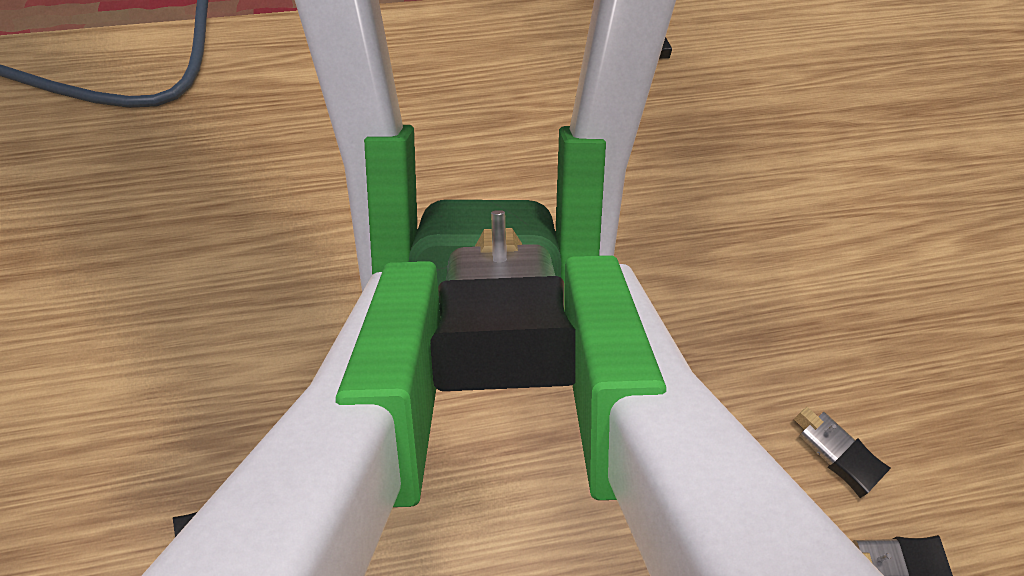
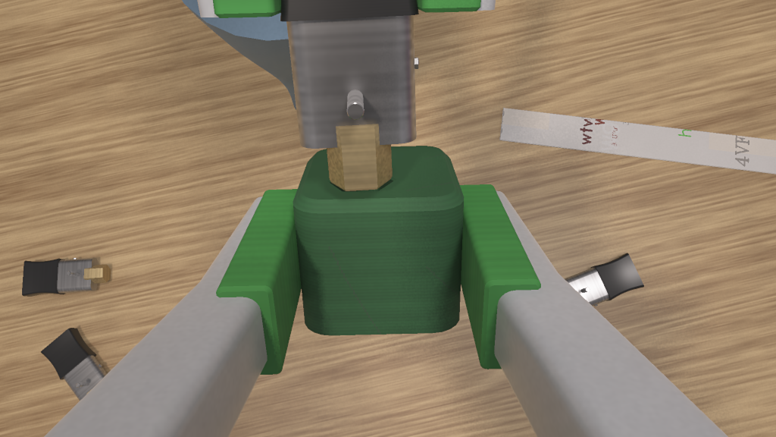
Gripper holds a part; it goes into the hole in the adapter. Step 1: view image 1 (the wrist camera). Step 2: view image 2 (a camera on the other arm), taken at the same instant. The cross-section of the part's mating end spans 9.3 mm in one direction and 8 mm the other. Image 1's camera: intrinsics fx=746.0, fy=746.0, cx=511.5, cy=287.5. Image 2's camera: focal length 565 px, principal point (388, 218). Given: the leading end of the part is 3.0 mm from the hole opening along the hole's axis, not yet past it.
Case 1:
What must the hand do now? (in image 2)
Turn the part 2° clockwise, as seen from its rear end. Move the part 8.2 mm farther from the camera. Then guide it straight in.
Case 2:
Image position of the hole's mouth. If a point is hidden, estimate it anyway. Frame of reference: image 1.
(500, 288)
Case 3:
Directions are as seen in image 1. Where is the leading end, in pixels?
(498, 250)
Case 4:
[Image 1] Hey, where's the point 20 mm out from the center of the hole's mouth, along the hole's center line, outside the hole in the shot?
(500, 339)
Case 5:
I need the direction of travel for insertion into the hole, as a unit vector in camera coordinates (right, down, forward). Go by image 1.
[-0.01, -0.38, 0.92]
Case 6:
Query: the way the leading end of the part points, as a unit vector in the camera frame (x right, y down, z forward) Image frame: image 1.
[-0.04, -0.37, 0.93]
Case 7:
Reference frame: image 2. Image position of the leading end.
(361, 180)
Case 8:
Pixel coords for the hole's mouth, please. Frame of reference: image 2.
(361, 180)
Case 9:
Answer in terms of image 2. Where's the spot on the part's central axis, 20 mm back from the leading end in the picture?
(351, 39)
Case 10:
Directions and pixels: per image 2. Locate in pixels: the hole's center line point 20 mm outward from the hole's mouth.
(356, 53)
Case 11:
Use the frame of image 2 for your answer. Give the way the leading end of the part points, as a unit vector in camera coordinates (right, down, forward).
[0.04, 0.91, 0.42]
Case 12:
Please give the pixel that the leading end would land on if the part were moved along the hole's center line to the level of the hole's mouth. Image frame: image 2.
(362, 199)
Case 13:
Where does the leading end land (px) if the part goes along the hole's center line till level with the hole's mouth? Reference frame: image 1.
(498, 244)
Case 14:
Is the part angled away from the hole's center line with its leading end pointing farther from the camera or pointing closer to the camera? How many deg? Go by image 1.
farther, 1°
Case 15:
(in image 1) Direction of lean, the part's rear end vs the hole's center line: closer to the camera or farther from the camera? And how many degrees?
closer, 1°
